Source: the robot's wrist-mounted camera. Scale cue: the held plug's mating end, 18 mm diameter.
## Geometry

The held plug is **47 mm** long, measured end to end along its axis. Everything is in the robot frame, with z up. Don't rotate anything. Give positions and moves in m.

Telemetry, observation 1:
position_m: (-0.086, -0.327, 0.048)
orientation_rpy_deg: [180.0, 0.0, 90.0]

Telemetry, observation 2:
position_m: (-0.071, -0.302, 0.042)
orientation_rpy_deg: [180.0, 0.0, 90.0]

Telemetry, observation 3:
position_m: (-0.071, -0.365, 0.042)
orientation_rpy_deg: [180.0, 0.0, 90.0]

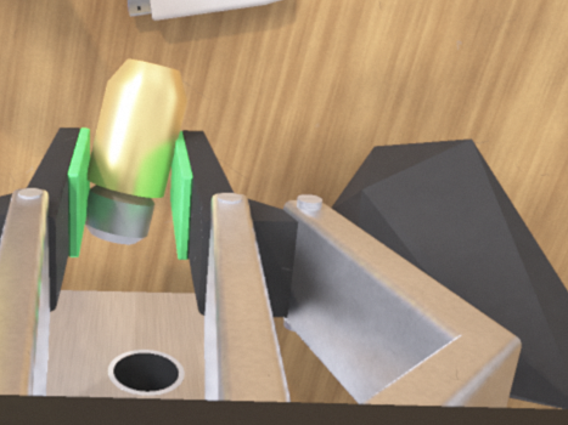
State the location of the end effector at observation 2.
(-0.071, -0.302, 0.042)
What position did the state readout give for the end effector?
(-0.071, -0.365, 0.042)
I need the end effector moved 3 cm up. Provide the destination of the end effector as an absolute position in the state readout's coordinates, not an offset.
(-0.071, -0.365, 0.072)
